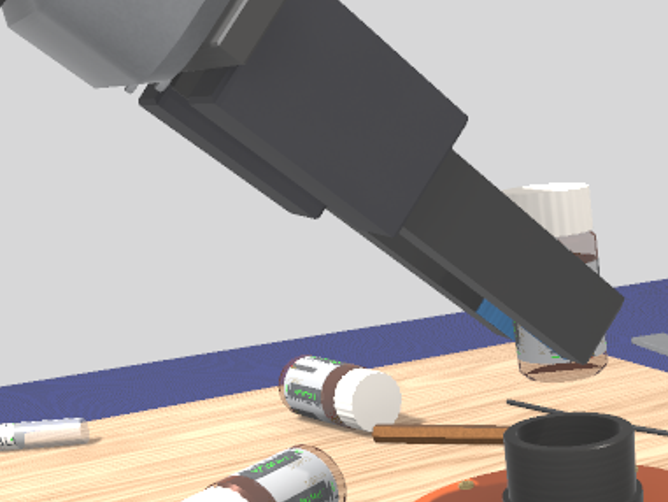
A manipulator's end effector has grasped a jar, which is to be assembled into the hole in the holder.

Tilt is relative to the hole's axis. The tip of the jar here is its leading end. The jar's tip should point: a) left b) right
a
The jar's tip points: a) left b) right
b
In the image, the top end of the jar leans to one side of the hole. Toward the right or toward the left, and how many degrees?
Toward the left, 2°
